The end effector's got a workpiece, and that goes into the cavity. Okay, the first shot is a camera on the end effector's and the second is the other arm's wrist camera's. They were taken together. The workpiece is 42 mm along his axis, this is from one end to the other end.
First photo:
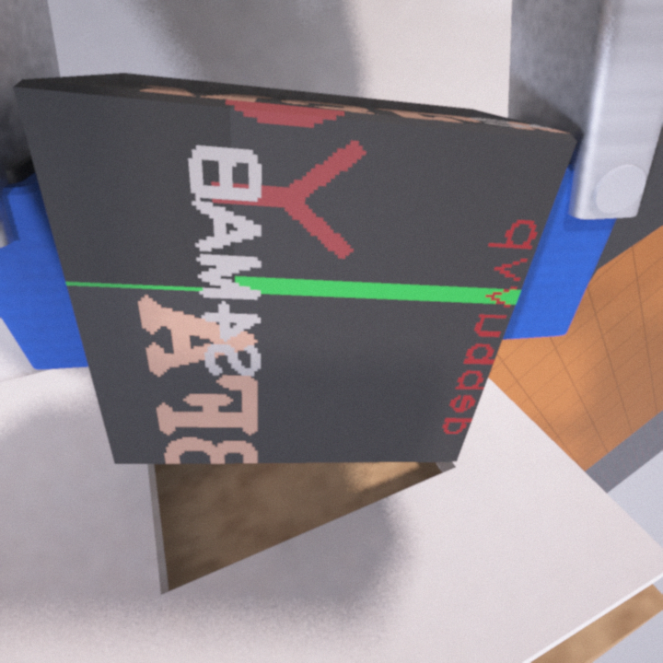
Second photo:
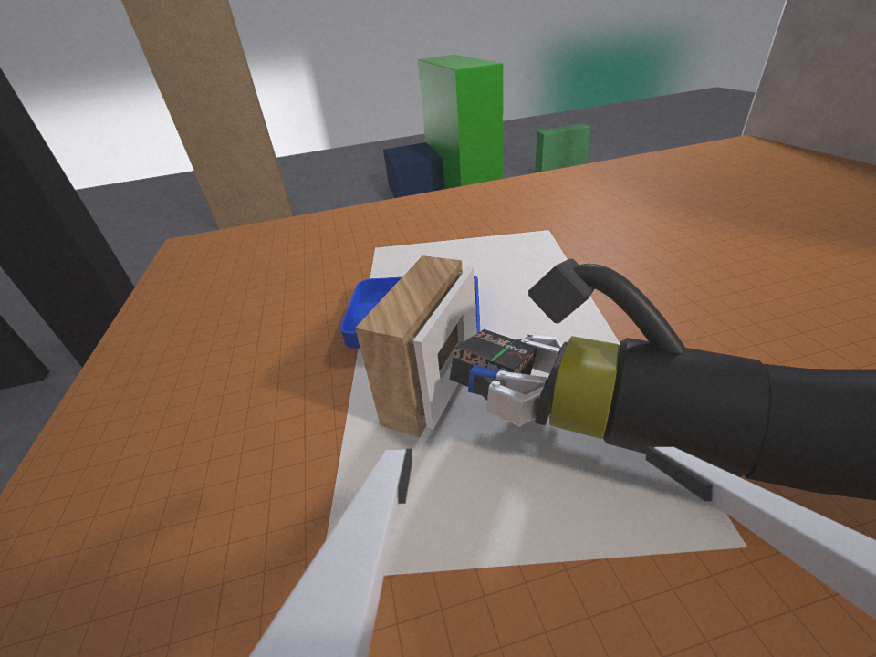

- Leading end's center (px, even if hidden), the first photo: (293,403)
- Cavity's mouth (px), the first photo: (295,454)
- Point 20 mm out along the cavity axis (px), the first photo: (286,370)
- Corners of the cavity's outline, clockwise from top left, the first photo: (145,442), (380,366), (456,467), (160,595)
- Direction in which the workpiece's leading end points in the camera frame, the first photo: [-0.09, 0.84, 0.53]
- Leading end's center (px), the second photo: (466,352)
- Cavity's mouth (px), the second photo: (452,347)
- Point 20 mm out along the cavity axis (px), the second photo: (478,353)
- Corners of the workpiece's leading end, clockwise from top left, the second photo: (454,347), (483,329), (477,357), (449,378)
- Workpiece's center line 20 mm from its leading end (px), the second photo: (492,362)
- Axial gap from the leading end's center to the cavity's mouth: 11.5 mm
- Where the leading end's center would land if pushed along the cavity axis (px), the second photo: (451,349)
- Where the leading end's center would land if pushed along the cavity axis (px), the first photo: (297,448)
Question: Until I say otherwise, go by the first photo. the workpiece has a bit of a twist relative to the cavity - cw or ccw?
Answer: cw
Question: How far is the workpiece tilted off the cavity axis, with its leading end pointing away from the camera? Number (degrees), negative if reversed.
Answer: -6
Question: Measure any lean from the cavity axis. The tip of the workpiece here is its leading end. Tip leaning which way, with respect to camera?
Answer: Toward the camera.
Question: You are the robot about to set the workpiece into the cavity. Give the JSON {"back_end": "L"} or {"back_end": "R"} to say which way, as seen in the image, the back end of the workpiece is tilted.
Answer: {"back_end": "R"}
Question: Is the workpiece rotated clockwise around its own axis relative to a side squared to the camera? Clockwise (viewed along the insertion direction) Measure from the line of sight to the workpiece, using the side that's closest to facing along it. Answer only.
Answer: No
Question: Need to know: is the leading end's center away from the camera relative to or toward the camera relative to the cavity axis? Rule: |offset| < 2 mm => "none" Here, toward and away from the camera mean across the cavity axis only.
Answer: none
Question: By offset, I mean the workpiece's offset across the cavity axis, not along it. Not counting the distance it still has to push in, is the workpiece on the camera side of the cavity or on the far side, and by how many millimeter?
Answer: On the far side, 1.3 mm.
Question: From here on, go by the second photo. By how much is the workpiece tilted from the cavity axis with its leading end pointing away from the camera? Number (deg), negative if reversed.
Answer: 4
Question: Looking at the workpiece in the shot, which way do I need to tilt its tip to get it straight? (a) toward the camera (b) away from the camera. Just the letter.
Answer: a
